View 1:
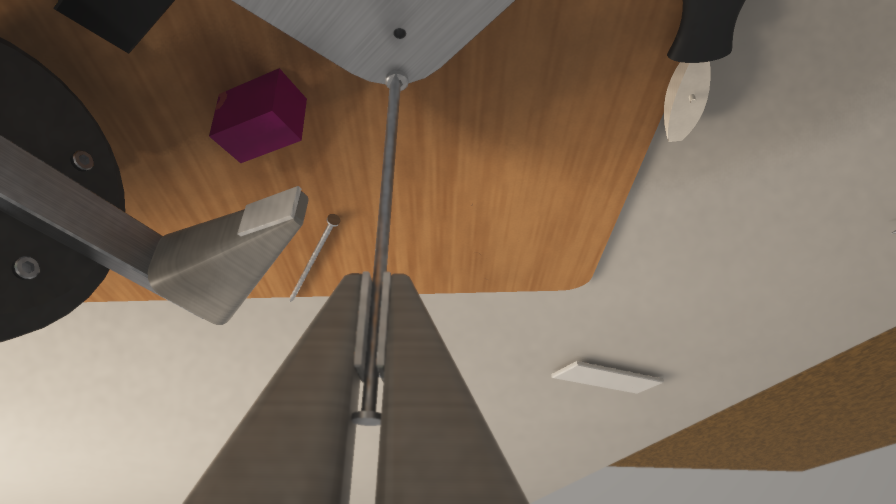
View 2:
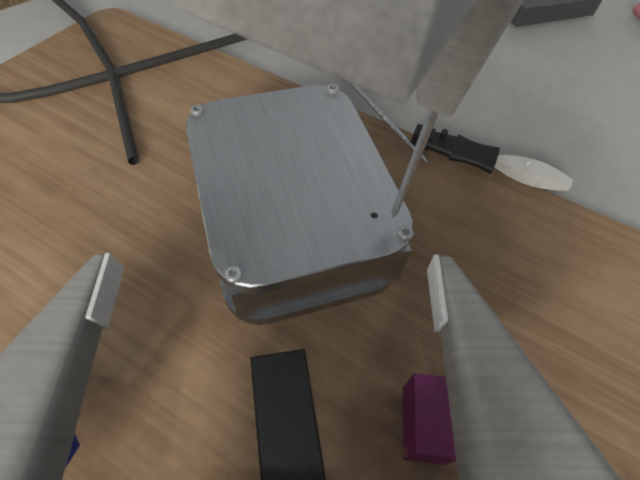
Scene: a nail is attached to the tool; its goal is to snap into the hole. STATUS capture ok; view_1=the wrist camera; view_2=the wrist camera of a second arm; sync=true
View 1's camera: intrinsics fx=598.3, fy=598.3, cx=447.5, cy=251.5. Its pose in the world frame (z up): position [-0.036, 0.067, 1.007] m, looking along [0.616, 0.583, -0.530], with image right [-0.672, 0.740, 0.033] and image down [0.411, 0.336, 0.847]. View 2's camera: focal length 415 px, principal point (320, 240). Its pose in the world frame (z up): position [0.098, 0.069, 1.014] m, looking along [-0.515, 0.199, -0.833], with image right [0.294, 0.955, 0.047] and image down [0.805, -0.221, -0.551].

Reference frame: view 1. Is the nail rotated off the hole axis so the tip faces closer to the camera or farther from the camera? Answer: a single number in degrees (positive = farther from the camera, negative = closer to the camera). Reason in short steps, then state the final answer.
Tip at (396, 74)
50 mm back along its center line: (378, 293)
If it were straight, that would be at (392, 287)
The difference has a component of 6.7 px farther from the camera
At about 2.92 px/mm, that's 6.7 / 2.92 = 2.3 mm
Its tail end leans asin(2.3 / 50) = 3° that way, so its tip points closer to the camera
=> -3

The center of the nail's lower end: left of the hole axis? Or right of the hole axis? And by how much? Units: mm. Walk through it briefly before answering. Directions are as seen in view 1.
Tip at (396, 74), hole at (399, 33)
Gap along the axis ≈ 4.6 mm
Pushed straight in, it lands at (396, 58)
Its miss has a component of 3.1 px left
Scale that way ≈ 4.88 px/mm
Offset = 3.1 / 4.88 = 0.6 mm
=> left, 0.6 mm

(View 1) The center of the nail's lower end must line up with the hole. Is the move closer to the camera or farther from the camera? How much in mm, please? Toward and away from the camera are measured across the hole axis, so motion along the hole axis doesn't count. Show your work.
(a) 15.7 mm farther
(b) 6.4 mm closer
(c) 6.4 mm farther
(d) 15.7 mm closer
View 1: tip at (396, 74), hole at (399, 33)
View 2: tip at (392, 217), hole at (374, 215)
Let g be the gap along the axis, d the offset away from view 1's camera, and s the offset to the right in view 1
s ≈ -0.6 mm
In view 1 it looks 7.9 mm out along the axis: 0.61 g + 0.79 d = 7.9
In view 2 it looks 0.7 mm out along the axis: 0.62 g - 0.27 d + 0.74 s = 0.7
Solving: g = 4.6 mm, d = 6.4 mm
=> b
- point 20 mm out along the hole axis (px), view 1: (398, 104)
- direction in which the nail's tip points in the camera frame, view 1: [0.02, -0.87, 0.49]
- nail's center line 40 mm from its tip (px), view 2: (429, 123)
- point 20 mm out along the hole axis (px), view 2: (384, 173)
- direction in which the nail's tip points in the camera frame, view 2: [-0.06, 0.50, 0.87]
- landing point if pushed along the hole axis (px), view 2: (390, 226)

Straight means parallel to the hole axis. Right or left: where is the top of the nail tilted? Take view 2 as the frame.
right
